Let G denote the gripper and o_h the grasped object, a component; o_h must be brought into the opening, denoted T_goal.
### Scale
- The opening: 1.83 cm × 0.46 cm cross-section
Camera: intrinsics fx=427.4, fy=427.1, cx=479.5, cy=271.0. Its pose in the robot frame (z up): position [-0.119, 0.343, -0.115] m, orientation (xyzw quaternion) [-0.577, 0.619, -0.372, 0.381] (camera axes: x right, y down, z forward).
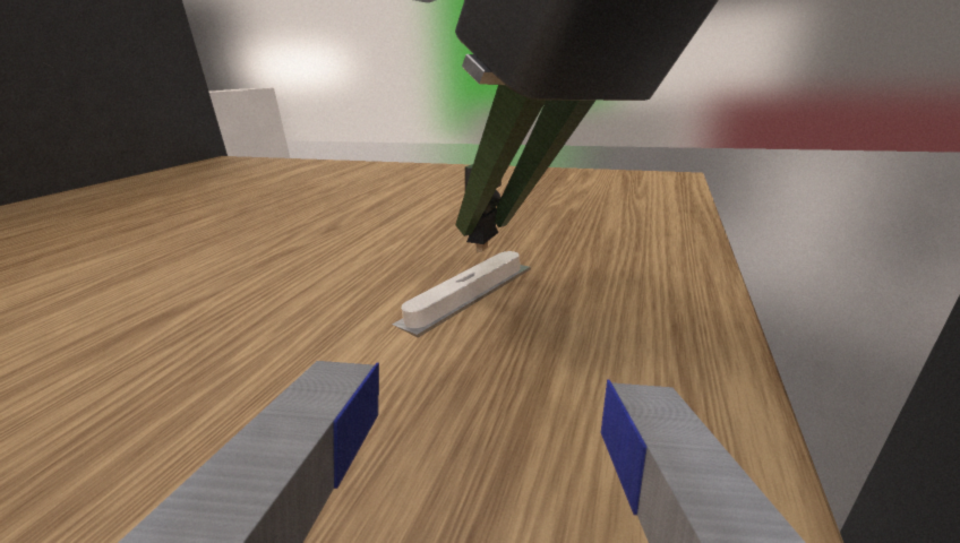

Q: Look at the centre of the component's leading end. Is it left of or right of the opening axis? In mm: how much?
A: right, 13 mm

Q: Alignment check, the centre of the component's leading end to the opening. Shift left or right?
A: left

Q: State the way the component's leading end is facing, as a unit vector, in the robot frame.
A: [-0.06, 0.05, -1.00]

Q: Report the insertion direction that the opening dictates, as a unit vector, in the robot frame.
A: [-0.06, -0.06, -1.00]

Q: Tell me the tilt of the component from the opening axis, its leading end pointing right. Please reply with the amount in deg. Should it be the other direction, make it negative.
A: -7

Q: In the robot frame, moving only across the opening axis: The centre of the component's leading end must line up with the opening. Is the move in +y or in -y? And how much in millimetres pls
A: +y, 13 mm

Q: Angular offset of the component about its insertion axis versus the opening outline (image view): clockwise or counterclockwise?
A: counterclockwise

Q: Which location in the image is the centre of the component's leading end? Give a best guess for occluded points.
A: (482, 249)

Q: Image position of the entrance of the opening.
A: (467, 277)

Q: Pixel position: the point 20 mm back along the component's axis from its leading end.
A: (483, 220)

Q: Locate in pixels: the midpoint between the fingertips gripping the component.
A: (480, 227)

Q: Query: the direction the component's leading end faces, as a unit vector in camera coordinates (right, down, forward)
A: [-0.01, 0.93, 0.38]

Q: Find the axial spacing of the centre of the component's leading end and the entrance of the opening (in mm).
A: 20 mm

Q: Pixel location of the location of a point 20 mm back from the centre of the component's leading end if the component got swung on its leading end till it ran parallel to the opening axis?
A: (479, 220)
